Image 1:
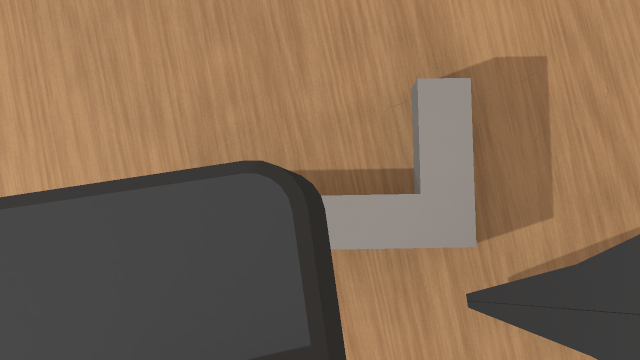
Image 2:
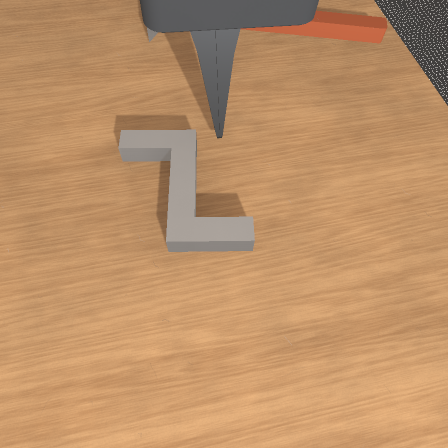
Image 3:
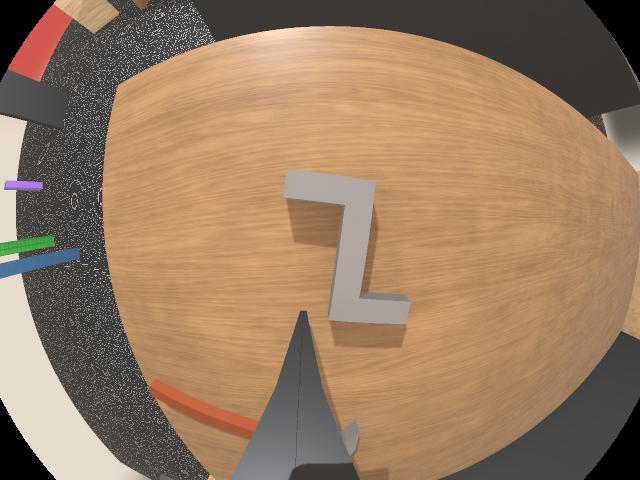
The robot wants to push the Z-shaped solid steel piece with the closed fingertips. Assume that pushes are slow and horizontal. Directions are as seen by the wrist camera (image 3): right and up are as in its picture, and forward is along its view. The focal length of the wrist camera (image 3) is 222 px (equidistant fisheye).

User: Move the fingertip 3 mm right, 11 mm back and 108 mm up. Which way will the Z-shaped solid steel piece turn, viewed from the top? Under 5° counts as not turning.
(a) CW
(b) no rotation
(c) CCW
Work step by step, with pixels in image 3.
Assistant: The push goes from (303, 314) to (306, 160).
In image 3, it goes mostly up.
The center of mass is at (350, 251).
The push's line passes left of the center of mass.
Pushing up, left of the center of mass, turns it clockwise.
Answer: a

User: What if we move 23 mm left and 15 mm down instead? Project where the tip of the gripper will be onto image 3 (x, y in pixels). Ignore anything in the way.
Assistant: (273, 332)

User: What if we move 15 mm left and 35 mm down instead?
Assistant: (284, 355)
